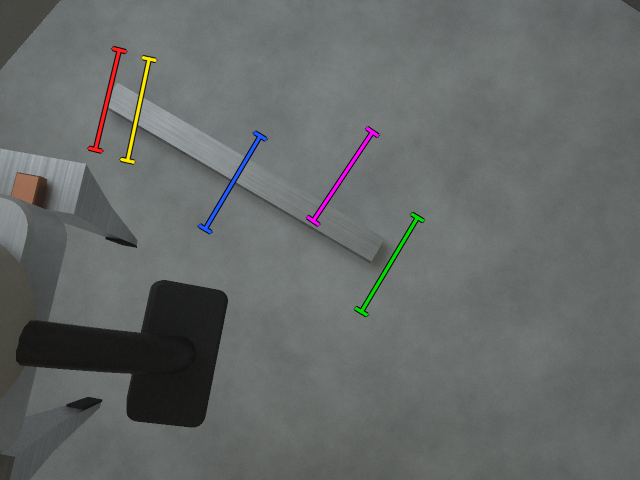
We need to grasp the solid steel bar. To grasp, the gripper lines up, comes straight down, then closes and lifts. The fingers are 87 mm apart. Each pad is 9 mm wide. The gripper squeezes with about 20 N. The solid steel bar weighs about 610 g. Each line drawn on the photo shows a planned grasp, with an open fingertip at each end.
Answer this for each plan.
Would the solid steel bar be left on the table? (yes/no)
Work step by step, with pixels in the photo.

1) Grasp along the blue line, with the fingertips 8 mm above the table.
Open fingertips: (205, 228) and (260, 136)
Way in: clear.
The fingers overlap it by 7 mm from their tips.
Width at the pads: 20 mm
Once gripped, the pads press on it head-on.
Weight: about 610 g
Center of mass: (242, 172), 2 mm horizontally from the middle of where it's gripped
The pads can hold that.
Answer: no
